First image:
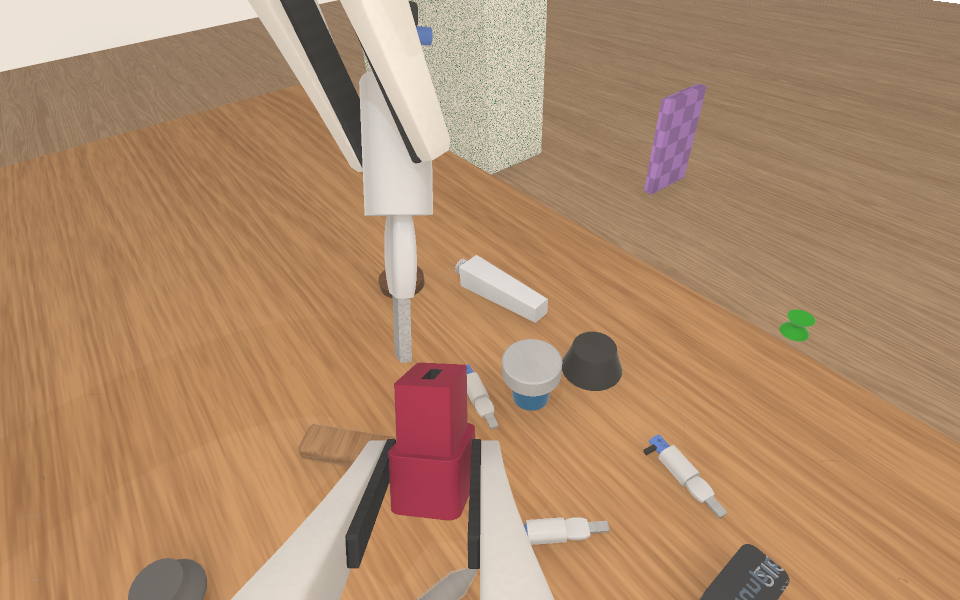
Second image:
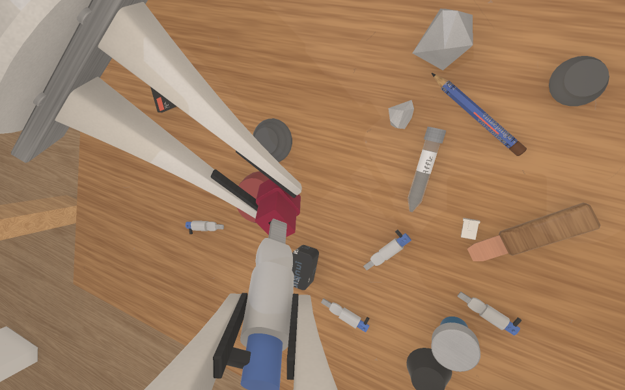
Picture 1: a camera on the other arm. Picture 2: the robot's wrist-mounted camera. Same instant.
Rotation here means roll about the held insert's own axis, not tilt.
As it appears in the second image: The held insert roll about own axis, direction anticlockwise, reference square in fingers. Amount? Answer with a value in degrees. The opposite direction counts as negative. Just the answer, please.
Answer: -25
